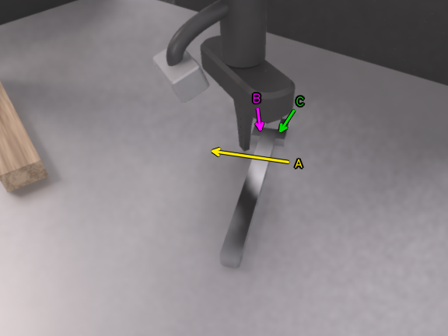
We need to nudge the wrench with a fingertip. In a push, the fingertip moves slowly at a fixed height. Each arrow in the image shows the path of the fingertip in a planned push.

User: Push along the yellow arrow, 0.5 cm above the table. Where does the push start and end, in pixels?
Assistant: From (288, 162) to (212, 151)

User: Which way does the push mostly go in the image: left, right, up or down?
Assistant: left

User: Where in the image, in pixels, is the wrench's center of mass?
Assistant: (257, 172)

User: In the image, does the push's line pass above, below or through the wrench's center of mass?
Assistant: Above it

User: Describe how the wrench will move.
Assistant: It slides, and turns counterclockwise by about 35° (seen from above).
